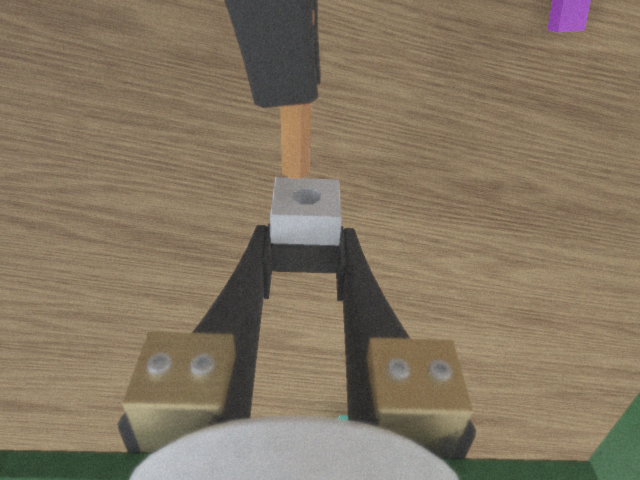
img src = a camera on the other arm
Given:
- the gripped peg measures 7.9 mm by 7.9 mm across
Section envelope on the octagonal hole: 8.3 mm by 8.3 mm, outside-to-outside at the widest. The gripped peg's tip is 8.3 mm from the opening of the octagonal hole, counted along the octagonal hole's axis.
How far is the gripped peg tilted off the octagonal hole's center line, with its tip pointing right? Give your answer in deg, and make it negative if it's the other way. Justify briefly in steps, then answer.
Tip at (295, 171)
20 mm back along its center line: (296, 110)
If it were straight, that would be at (296, 107)
The difference has a component of 0.6 px left
At about 3.77 px/mm, that's 0.6 / 3.77 = 0.2 mm
Its back end leans asin(0.2 / 20) = 1° that way, so its tip points right
Answer: 1

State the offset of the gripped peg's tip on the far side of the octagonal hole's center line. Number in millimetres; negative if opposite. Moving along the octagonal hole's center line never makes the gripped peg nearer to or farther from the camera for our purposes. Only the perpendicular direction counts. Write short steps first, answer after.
Tip at (295, 171), octagonal hole at (306, 196)
Gap along the axis ≈ 8.3 mm
Pushed straight in, it lands at (295, 194)
Its miss has a component of 1.1 px away from the camera
Scale that way ≈ 1.87 px/mm
Offset = 1.1 / 1.87 = 0.6 mm
Answer: 0.6

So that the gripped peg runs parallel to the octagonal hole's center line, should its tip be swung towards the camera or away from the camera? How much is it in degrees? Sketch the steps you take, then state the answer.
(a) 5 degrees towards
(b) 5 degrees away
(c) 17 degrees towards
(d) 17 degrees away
Tip at (295, 171)
20 mm back along its center line: (296, 110)
If it were straight, that would be at (296, 107)
The difference has a component of 2.9 px towards the camera
At about 1.63 px/mm, that's 2.9 / 1.63 = 1.8 mm
Its back end leans asin(1.8 / 20) = 5° that way, so its tip points away from the camera
Answer: a

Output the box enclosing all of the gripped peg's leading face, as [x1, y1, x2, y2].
[284, 164, 307, 178]

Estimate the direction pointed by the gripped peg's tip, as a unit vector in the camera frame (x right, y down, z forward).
[-0.04, 0.71, 0.71]

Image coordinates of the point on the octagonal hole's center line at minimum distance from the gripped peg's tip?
(307, 172)

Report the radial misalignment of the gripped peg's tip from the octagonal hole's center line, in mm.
3.4
